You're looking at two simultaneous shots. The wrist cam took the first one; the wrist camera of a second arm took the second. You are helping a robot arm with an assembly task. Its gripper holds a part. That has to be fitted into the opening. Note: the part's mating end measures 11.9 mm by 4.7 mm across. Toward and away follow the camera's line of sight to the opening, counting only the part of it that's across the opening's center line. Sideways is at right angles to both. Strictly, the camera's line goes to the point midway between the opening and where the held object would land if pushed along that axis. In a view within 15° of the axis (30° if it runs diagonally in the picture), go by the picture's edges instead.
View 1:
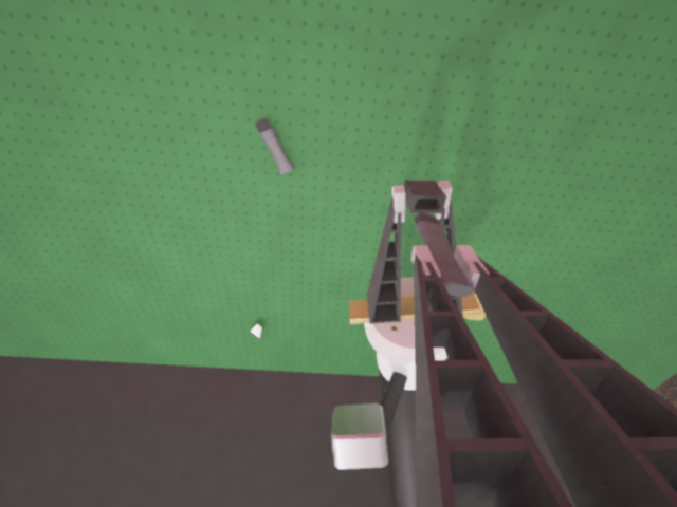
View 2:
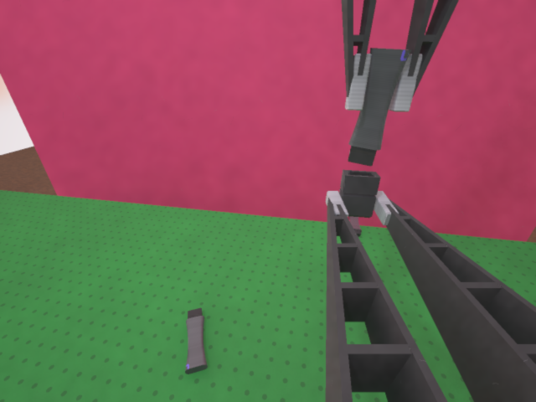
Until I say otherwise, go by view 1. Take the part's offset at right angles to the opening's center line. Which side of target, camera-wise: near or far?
Far.
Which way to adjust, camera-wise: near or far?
Near.
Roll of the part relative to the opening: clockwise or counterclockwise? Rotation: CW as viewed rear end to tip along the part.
clockwise
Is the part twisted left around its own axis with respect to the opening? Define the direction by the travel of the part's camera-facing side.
no
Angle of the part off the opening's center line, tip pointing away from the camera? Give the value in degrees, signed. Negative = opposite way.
-9
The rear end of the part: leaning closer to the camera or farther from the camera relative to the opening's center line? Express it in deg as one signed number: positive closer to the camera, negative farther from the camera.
-9
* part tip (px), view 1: [425, 217]
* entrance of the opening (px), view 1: [428, 204]
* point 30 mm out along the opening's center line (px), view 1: [445, 232]
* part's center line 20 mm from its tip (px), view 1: [436, 242]
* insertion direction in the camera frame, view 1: [-0.01, -0.55, 0.83]
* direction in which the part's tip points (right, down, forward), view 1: [-0.05, -0.68, 0.73]
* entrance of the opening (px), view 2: [361, 173]
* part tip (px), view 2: [360, 162]
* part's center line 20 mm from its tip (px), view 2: [370, 122]
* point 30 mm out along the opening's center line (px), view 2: [372, 113]
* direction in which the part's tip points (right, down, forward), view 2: [-0.04, 0.83, 0.56]
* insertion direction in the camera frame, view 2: [-0.02, 0.91, 0.41]
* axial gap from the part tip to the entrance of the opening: 7 mm
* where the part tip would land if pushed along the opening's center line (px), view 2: [357, 175]
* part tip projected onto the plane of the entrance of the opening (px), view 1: [422, 211]
